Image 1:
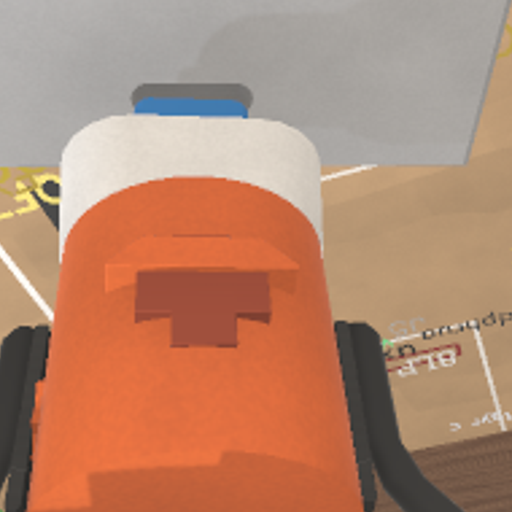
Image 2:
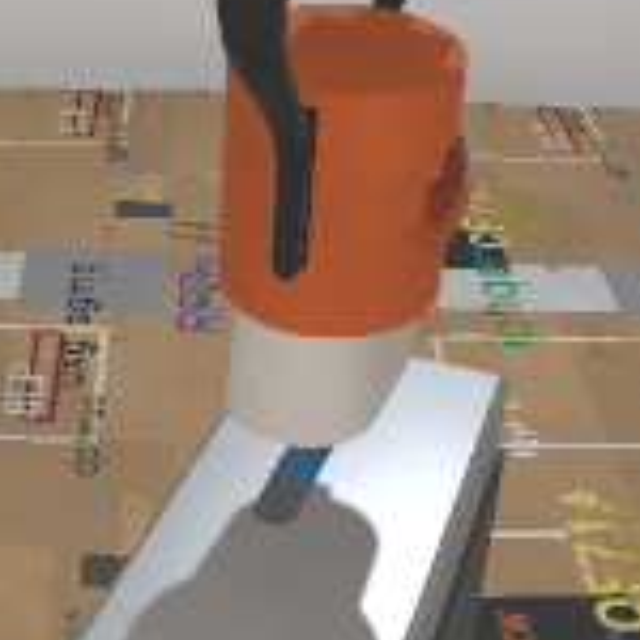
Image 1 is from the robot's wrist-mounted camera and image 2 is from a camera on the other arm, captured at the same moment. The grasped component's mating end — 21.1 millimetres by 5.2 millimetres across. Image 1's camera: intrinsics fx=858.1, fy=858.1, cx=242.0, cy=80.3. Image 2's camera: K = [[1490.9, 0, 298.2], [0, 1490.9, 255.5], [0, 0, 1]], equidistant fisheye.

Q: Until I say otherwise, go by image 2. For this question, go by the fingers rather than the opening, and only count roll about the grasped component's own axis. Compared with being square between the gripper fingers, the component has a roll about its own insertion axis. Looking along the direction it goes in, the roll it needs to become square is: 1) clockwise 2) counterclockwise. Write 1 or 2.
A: 2
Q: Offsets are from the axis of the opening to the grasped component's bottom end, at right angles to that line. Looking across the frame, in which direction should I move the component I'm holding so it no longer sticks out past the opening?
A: To the left.
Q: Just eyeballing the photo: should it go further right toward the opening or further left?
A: It should go further left.
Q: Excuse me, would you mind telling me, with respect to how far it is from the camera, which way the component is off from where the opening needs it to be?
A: Too near the camera
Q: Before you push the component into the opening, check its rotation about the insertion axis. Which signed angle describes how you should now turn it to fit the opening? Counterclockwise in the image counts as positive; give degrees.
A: +3.0°
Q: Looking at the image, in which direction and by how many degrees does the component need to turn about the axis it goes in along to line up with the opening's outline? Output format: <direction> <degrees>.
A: counterclockwise 3.0
